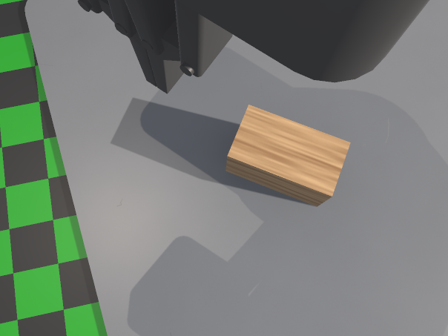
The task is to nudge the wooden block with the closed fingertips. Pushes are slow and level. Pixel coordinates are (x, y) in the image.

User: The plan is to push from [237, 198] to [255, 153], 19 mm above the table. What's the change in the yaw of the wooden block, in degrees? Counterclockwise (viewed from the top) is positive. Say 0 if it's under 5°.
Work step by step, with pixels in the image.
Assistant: In the image, it goes mostly up.
The center of mass is at [284, 157].
The push's line passes left of the center of mass.
Pushing up, left of the center of mass, turns it clockwise.
Answer: -27
